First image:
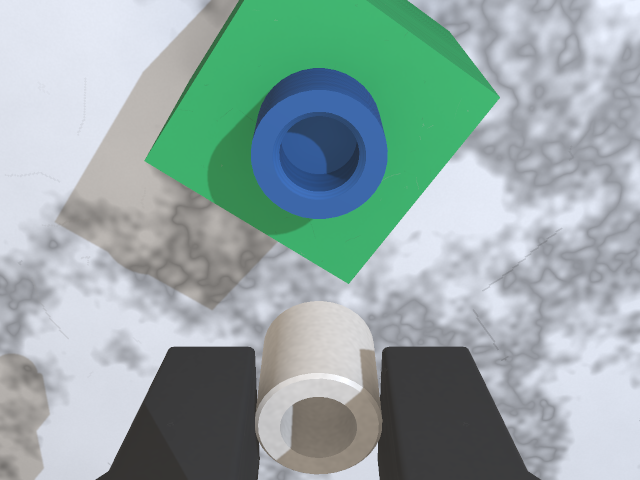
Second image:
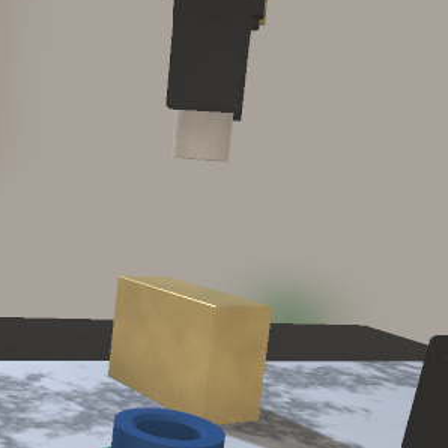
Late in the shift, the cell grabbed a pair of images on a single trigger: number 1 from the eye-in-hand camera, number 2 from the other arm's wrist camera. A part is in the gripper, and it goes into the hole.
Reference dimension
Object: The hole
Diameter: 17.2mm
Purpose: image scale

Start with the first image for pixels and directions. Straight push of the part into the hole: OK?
Yes. It's lined up and straight, so guide it straight in.
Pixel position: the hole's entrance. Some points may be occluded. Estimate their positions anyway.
(319,157)
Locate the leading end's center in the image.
(318,348)
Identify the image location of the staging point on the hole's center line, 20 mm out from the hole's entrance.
(319,194)
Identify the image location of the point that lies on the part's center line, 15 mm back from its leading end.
(318,424)
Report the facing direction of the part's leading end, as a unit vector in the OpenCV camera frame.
[0.00, -0.44, 0.90]
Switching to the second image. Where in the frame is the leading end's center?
(199,159)
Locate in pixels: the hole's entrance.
(169,426)
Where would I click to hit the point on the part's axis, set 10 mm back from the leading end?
(203,119)
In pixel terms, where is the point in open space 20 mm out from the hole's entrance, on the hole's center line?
(177,352)
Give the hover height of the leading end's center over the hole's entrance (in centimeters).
7.06 cm
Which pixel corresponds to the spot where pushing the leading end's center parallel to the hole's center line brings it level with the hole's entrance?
(169,426)
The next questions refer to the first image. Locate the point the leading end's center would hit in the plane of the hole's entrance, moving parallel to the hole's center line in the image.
(317,157)
